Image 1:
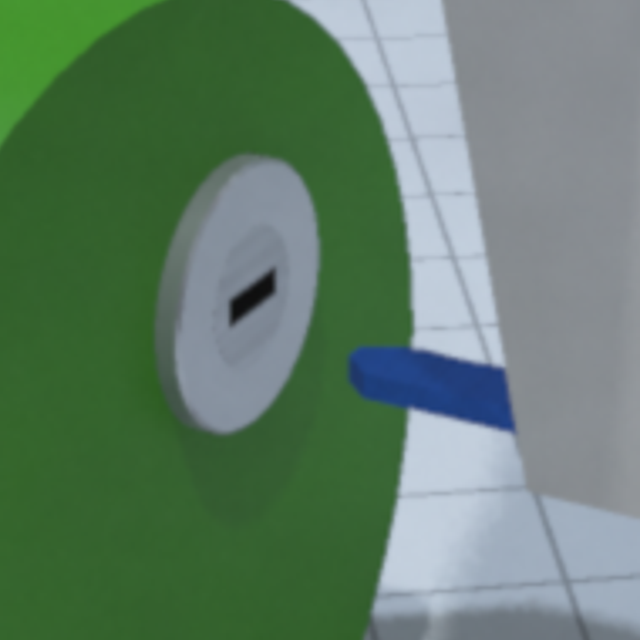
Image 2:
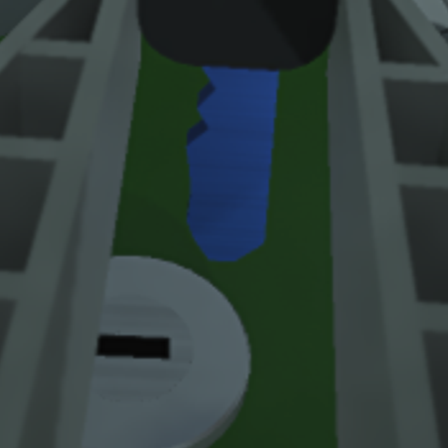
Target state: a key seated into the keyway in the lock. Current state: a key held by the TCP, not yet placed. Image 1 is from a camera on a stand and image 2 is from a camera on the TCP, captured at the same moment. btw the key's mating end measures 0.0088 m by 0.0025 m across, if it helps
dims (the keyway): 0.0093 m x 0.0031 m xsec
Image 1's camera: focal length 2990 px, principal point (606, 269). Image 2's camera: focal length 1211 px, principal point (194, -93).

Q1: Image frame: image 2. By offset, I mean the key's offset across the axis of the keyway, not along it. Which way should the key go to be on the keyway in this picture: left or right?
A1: left

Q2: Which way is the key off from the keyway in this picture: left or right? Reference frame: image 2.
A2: right

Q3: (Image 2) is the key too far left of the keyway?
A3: no

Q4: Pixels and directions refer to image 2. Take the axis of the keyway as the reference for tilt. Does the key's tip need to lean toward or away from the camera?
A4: It needs to lean away from the camera.

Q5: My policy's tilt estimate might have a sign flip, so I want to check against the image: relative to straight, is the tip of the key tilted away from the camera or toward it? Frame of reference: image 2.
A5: The tip is tilted toward the camera.

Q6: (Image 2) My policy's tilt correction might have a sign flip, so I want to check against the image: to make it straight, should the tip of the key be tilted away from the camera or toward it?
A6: The tip should be tilted away from the camera.

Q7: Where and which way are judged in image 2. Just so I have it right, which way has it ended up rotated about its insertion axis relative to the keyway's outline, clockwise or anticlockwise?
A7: Clockwise

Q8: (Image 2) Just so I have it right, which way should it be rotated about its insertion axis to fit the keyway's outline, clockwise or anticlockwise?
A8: Anticlockwise

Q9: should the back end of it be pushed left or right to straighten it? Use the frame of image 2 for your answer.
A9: right

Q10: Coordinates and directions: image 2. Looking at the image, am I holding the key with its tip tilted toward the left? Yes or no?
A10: No

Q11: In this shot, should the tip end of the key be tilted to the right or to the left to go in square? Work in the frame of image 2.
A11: It should be tilted to the left.
